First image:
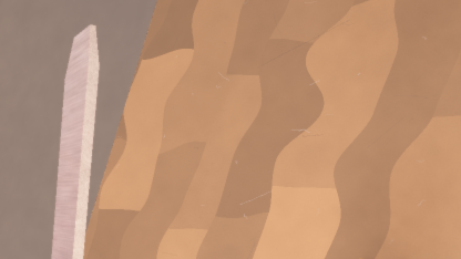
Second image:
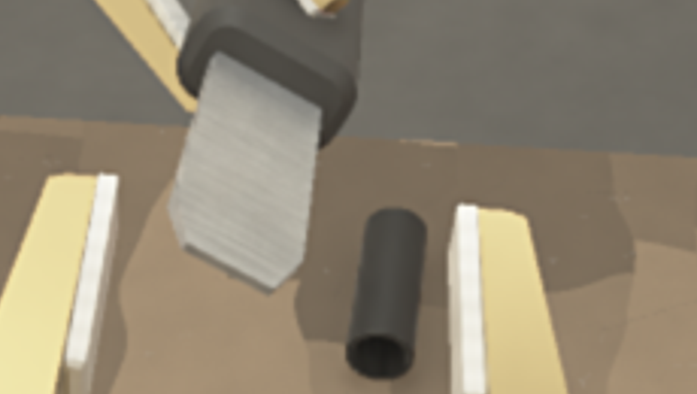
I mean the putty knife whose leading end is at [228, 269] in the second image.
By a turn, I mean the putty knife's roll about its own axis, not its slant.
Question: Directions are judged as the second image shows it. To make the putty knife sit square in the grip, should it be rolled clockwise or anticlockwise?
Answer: clockwise
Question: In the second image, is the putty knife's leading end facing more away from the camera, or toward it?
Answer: toward
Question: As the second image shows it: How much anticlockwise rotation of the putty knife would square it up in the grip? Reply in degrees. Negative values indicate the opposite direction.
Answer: -17
